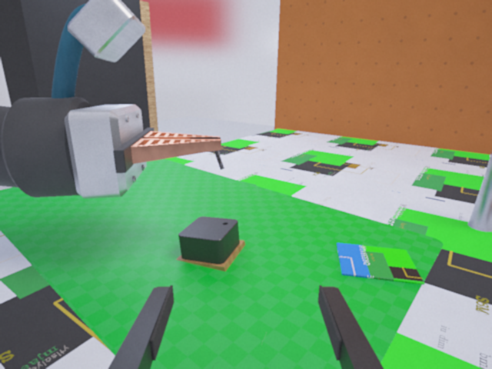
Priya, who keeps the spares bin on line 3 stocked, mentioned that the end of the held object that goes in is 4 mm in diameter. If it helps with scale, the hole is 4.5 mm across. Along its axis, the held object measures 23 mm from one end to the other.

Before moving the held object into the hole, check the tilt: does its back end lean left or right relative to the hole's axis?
left
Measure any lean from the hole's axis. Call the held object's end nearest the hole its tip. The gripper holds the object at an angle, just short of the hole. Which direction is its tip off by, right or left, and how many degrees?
Right, 14 degrees
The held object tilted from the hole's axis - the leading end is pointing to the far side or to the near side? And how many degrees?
Unclear from this view: somewhere between 4° to the near side and 26° to the far side. I'd look again from closer, or from another side.
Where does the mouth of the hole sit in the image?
(225, 223)
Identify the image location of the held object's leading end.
(222, 168)
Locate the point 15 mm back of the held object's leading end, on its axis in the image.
(216, 151)
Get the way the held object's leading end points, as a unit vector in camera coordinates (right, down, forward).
[0.30, 0.89, 0.34]
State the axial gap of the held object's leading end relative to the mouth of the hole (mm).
45.1 mm
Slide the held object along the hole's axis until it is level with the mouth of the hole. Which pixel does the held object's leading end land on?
(227, 221)
